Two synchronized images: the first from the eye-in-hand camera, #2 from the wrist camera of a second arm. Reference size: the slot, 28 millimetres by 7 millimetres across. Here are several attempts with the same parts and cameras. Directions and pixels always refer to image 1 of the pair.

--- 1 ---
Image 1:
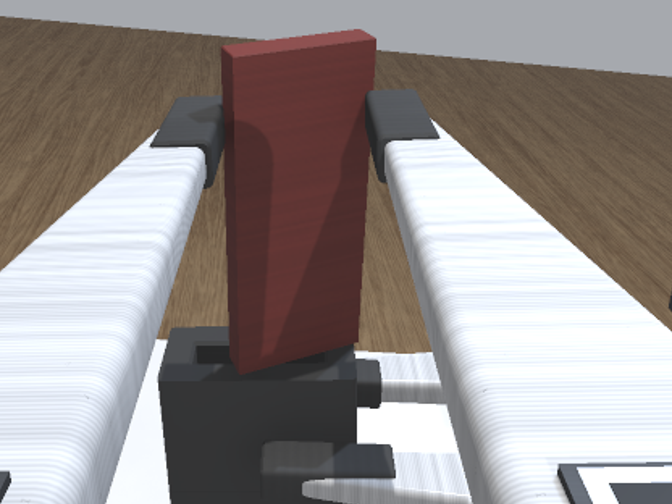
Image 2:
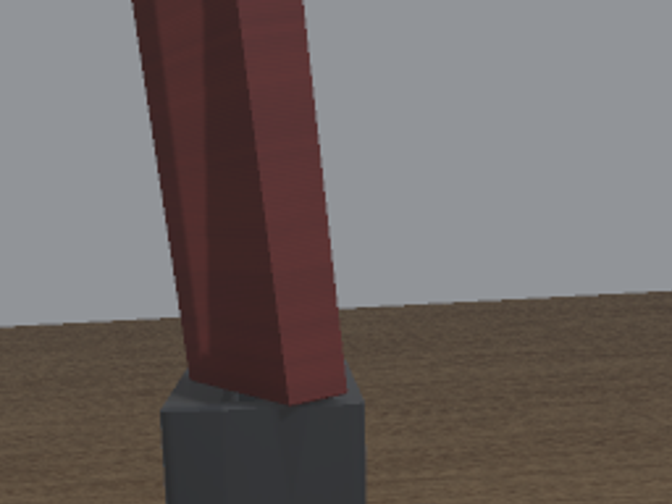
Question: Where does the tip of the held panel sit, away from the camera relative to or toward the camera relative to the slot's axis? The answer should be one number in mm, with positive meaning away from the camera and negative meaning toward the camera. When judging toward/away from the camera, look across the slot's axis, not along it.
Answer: -0.5

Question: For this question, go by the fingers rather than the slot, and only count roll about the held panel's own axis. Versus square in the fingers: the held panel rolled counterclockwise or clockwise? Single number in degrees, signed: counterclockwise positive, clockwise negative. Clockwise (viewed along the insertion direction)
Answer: 24.0

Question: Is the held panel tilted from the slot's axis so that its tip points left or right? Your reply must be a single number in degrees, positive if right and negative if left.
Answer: -2.0

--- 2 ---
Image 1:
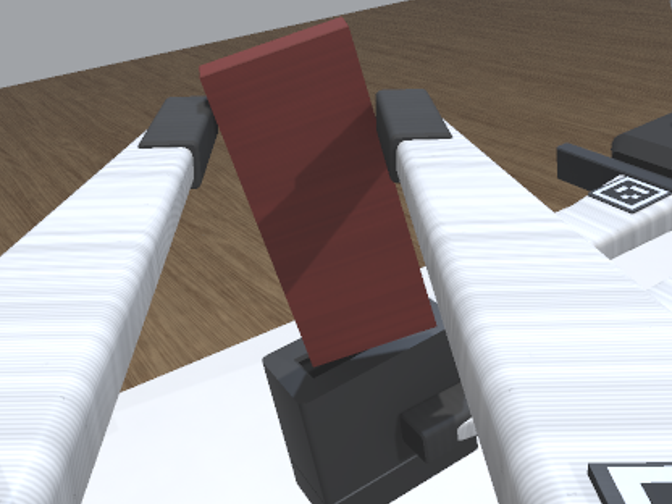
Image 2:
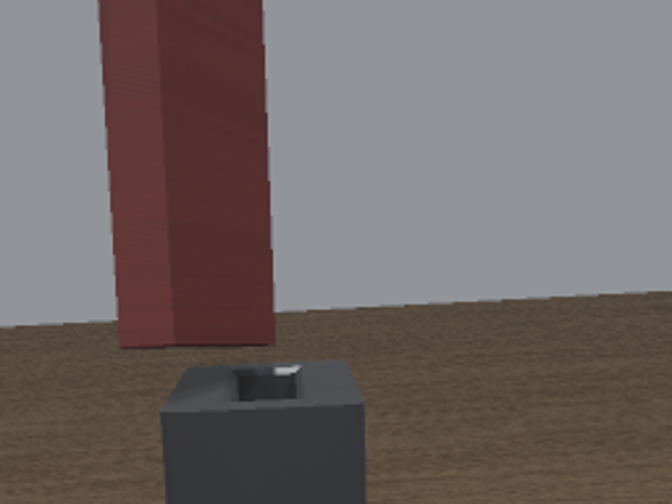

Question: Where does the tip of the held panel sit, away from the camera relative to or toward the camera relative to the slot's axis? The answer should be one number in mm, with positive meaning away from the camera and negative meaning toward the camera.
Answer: -5.9

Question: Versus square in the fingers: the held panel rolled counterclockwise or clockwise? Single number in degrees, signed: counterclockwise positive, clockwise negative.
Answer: 7.7

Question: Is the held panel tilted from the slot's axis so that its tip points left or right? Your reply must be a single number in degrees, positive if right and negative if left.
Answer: 5.6

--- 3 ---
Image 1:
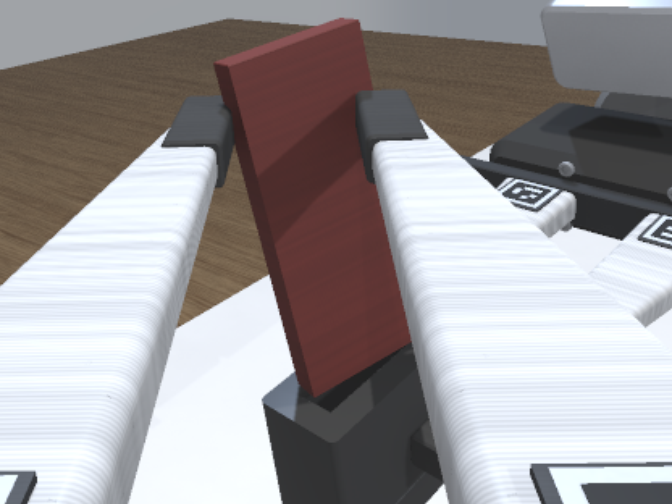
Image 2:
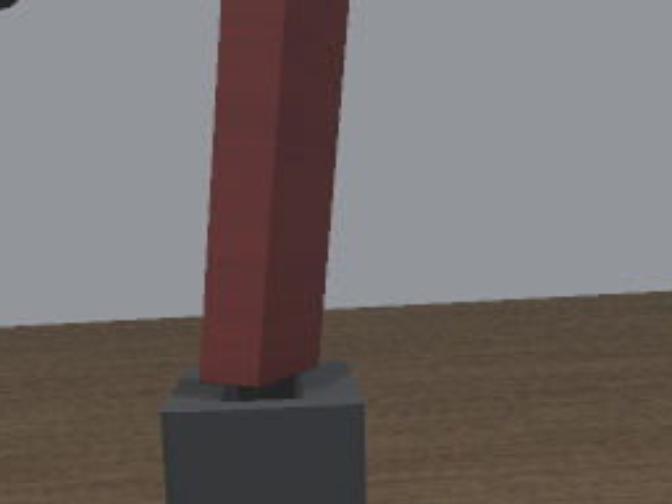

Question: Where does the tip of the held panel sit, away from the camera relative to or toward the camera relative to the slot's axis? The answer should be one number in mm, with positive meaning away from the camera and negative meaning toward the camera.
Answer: -0.1

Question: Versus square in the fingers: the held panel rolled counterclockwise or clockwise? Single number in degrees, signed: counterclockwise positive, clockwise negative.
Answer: 31.6

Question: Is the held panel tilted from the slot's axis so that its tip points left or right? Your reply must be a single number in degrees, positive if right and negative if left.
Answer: 5.0

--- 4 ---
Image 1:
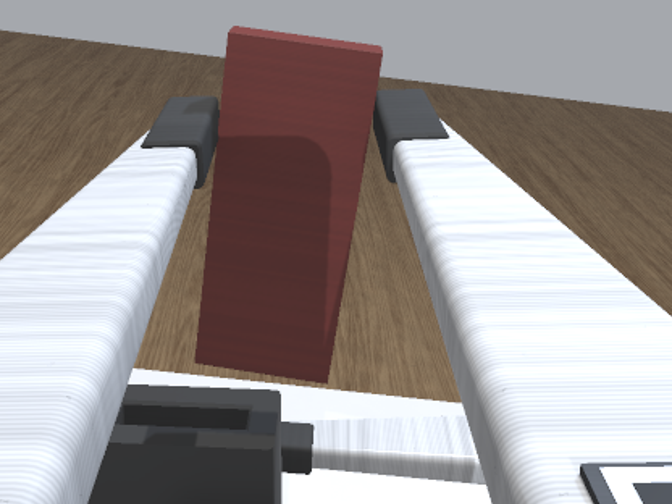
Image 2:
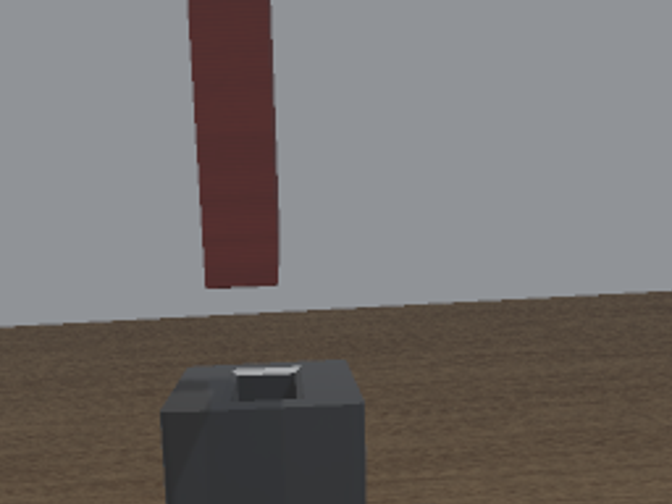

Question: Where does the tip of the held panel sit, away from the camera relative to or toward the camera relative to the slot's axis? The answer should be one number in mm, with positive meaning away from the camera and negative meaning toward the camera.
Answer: -3.9

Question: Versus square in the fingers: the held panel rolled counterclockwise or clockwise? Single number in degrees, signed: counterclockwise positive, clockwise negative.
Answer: -3.5

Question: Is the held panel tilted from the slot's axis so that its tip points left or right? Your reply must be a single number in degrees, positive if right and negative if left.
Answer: -7.5

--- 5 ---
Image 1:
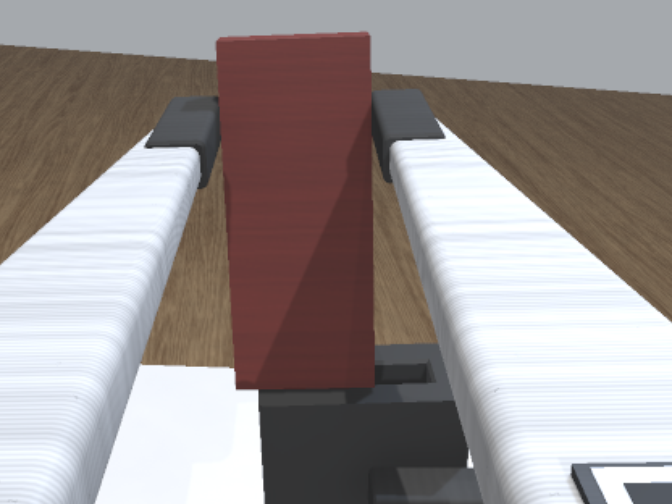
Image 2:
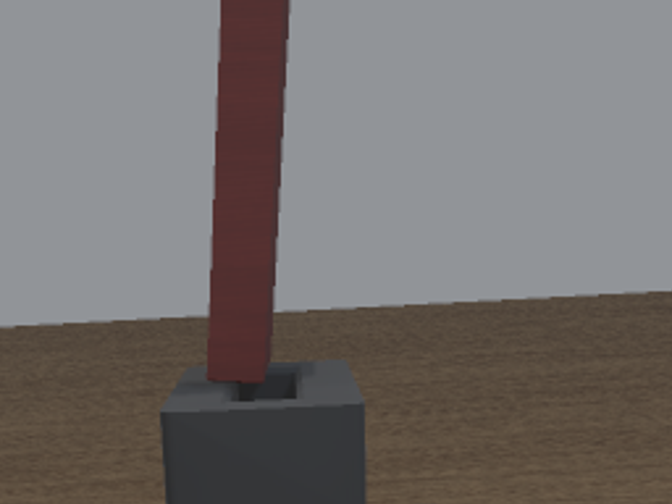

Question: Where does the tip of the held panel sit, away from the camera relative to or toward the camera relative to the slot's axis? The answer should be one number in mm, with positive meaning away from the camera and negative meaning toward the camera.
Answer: -3.3

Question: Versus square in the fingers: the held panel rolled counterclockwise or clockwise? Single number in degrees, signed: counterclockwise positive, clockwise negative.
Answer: 0.0

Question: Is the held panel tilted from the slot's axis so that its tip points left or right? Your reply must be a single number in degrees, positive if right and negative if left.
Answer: 0.1

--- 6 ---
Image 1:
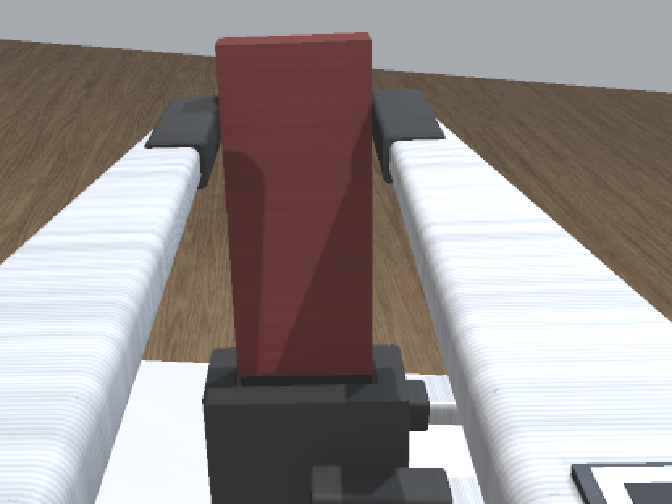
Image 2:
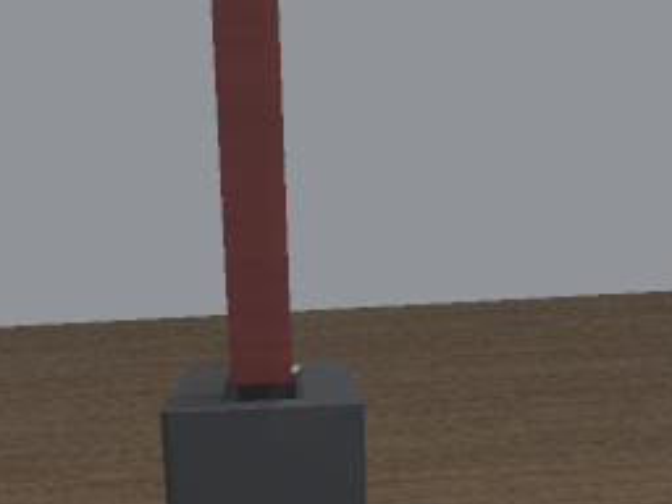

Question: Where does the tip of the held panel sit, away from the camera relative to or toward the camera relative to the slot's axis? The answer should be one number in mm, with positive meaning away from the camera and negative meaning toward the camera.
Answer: 0.0

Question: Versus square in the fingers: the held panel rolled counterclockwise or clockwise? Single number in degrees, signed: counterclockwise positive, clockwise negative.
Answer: 0.0

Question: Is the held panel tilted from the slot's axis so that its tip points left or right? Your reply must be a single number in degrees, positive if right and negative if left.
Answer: 0.0
